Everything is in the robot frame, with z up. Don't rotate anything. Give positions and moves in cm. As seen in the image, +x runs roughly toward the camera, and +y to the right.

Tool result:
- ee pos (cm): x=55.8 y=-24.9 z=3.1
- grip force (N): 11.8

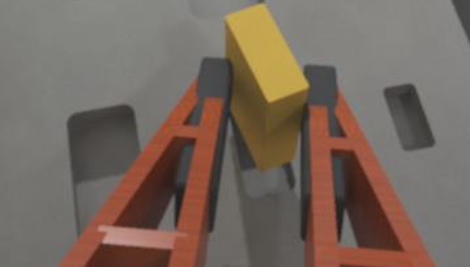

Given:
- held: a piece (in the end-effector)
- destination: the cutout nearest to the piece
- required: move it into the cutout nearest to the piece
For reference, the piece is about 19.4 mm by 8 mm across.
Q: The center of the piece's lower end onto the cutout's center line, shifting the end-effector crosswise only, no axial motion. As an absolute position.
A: x=56.0 y=-24.8 z=3.1
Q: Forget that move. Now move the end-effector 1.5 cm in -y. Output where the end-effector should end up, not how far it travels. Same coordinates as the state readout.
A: x=55.8 y=-26.4 z=3.1
